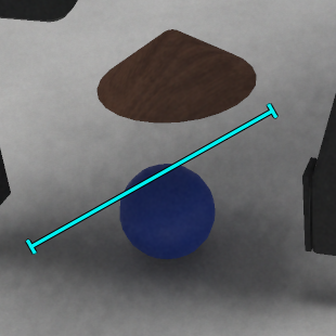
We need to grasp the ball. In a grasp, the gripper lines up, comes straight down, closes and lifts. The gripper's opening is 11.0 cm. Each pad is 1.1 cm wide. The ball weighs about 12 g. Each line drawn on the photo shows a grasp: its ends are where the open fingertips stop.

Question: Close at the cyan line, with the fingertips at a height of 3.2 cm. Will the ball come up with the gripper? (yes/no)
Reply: no
